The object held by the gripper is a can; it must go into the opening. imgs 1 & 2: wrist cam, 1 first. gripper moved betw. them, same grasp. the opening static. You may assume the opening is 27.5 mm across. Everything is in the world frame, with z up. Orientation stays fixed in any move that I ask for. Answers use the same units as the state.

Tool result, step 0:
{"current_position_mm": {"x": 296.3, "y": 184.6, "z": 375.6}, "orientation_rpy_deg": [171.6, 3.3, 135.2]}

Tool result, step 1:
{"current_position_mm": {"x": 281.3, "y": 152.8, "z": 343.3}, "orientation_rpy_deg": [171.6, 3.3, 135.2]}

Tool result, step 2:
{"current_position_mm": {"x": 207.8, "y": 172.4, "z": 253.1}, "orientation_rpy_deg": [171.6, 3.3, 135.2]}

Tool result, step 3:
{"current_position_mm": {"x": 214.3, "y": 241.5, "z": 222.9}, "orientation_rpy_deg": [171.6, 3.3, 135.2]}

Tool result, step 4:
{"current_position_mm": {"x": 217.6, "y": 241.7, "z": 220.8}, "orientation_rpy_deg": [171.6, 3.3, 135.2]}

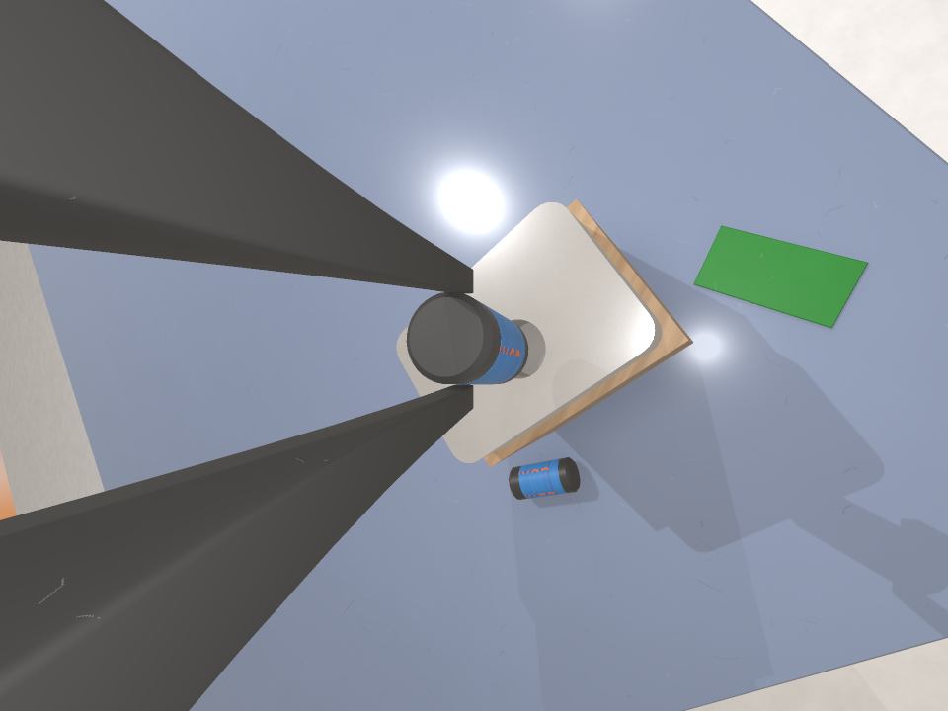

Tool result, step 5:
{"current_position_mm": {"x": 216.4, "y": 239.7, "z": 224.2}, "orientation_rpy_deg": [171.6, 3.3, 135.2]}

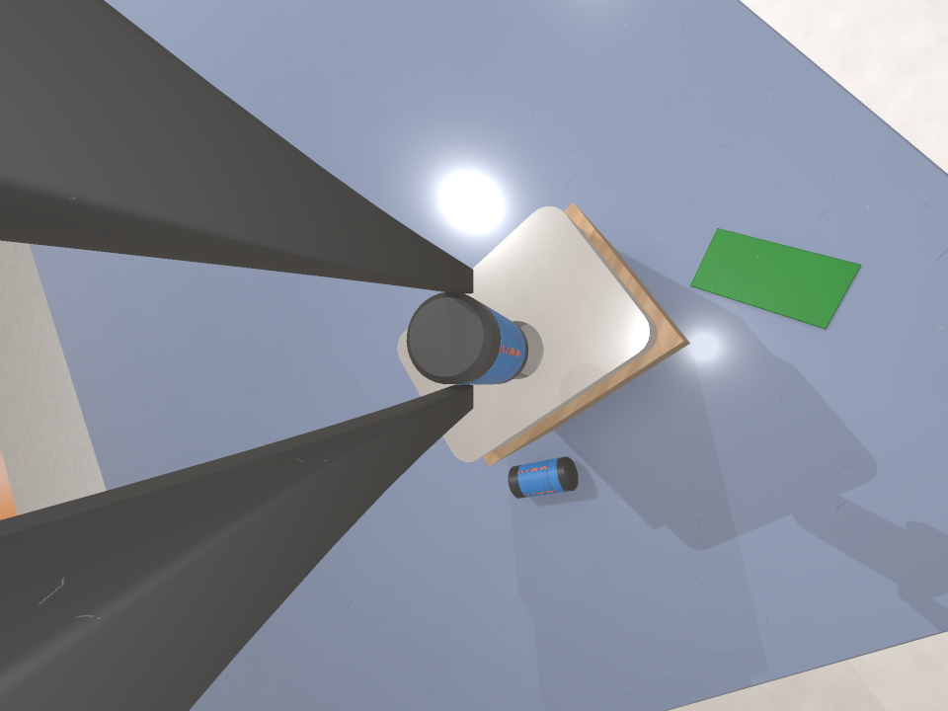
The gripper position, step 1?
{"x": 281.3, "y": 152.8, "z": 343.3}

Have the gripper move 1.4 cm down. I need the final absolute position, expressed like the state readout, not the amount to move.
{"x": 216.4, "y": 239.7, "z": 210.2}
